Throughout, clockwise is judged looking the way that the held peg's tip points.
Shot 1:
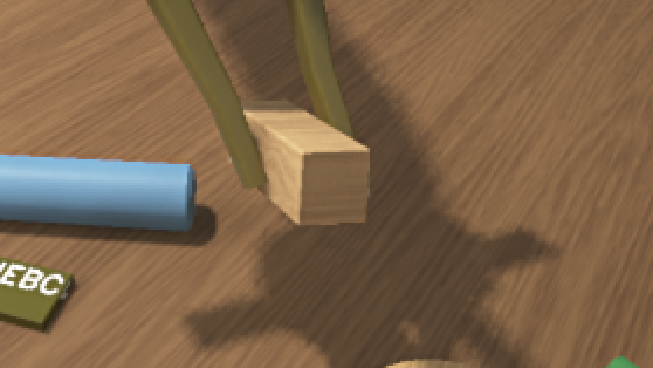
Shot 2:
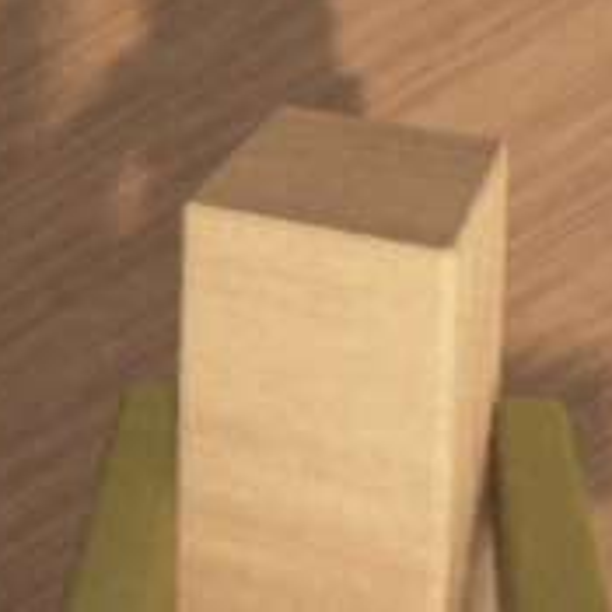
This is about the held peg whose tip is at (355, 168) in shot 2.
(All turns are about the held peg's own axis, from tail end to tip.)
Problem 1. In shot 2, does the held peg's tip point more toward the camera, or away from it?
Toward

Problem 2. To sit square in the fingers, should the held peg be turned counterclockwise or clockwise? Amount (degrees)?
Clockwise, 17 degrees

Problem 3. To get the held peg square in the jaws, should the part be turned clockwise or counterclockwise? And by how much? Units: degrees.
Clockwise, 17 degrees

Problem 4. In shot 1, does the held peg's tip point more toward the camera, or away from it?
Toward
